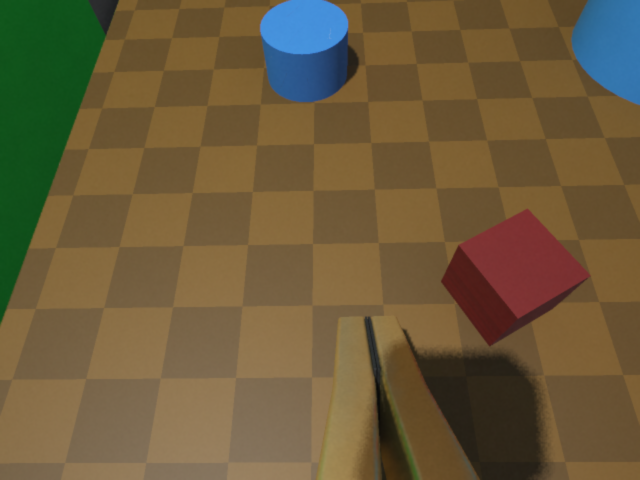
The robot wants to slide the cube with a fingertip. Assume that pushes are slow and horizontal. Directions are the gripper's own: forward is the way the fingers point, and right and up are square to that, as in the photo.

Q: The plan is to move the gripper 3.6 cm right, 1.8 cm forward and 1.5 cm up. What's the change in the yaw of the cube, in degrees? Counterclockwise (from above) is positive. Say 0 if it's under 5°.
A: -19

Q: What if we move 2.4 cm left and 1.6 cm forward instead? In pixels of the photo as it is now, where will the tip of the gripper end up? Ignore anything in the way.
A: (287, 325)

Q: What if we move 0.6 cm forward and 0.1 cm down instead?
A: (365, 343)
